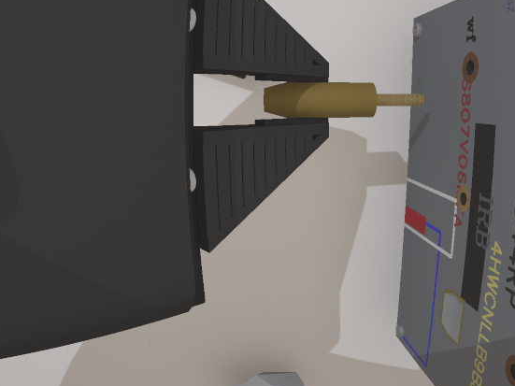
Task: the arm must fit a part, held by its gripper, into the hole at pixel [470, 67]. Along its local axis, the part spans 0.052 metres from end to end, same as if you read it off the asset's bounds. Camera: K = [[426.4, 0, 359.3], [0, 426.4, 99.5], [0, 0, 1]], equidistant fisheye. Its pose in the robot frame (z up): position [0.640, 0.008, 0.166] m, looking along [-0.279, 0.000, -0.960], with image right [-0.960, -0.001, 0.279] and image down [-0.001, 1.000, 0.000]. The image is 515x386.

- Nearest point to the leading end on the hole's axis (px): (454, 66)
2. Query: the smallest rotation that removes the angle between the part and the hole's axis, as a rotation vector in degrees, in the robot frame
[0, 0, -3]
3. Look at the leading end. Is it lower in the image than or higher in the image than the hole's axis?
Lower
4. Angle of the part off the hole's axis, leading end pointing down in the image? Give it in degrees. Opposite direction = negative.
-3
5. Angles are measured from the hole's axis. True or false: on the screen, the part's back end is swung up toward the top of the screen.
False
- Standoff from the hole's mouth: 0.0053 m
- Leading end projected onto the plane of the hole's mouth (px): (438, 100)
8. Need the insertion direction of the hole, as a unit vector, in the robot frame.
[-1.00, 0.04, 0.00]
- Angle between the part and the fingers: 36°
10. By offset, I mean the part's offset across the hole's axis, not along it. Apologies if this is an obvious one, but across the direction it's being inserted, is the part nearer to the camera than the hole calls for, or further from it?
further
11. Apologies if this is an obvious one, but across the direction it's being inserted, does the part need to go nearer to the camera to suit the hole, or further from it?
nearer
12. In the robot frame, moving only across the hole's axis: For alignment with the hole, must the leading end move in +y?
No
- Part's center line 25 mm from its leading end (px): (350, 100)
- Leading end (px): (423, 100)
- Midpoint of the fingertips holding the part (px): (322, 100)
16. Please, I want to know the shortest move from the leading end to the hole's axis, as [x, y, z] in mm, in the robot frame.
[-0.4, -9.7, 20.4]
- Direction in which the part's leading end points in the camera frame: [0.96, 0.00, 0.27]
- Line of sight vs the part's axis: 66°
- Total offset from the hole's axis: 0.0226 m
